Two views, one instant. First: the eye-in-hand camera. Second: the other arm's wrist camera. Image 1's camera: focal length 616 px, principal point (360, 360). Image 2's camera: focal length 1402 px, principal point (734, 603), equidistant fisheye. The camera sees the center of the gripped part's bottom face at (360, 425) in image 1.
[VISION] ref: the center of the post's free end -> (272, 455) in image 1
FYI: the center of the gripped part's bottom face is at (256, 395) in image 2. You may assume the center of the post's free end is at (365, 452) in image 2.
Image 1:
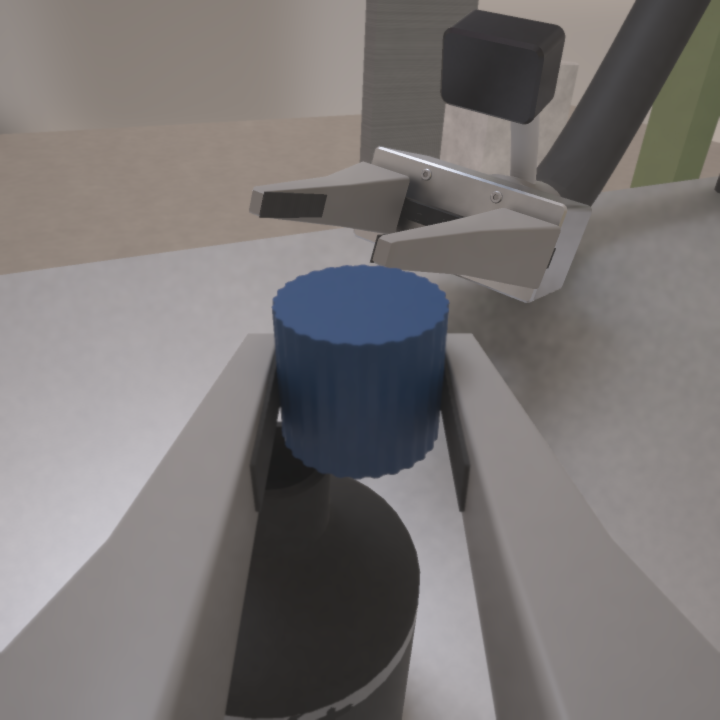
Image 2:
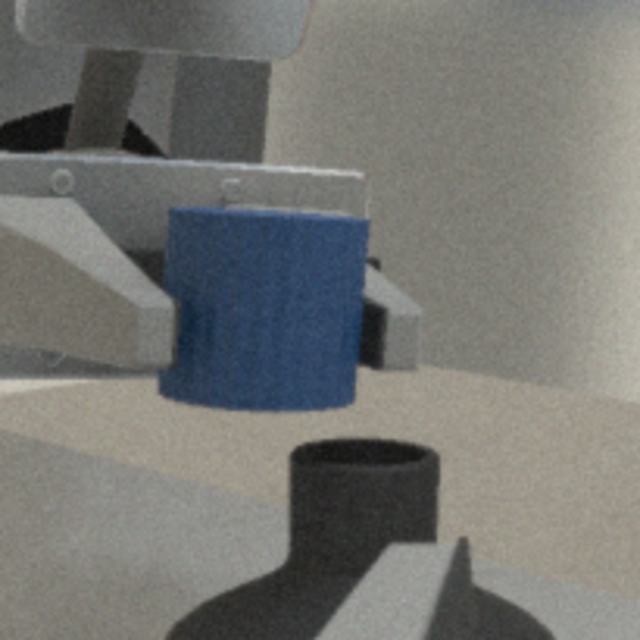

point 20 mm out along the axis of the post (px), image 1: (268, 361)
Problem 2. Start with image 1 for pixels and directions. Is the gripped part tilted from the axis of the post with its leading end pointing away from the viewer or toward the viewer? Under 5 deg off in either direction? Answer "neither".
neither
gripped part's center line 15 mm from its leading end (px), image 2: (264, 281)
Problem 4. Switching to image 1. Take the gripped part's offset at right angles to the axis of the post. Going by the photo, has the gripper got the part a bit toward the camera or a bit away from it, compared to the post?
A bit toward the camera, 1.8 mm.
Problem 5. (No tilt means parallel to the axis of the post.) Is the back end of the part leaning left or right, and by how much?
Left, 2.4°
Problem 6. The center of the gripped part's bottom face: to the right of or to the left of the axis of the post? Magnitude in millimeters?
15.4 mm right
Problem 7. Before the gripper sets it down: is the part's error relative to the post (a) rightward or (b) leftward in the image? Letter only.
a
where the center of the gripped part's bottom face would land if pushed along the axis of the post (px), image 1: (358, 461)
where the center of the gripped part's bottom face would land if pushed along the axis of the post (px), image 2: (255, 456)
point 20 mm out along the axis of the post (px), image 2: (371, 305)
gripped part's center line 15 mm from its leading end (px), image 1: (360, 350)
